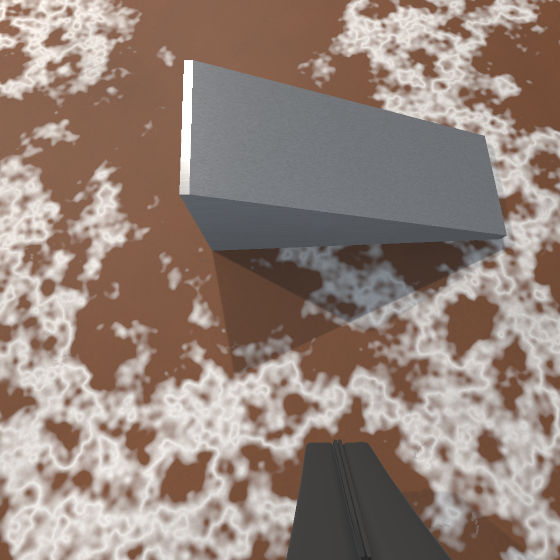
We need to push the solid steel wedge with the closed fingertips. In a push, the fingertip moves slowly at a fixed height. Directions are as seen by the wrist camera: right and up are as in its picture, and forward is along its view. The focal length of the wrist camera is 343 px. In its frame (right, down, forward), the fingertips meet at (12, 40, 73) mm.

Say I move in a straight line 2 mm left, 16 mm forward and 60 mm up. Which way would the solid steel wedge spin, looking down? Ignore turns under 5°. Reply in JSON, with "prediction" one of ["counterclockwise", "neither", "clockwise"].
{"prediction": "neither"}

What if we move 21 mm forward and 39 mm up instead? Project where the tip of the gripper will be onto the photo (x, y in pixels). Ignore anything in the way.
(324, 281)

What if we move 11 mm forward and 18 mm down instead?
(328, 513)
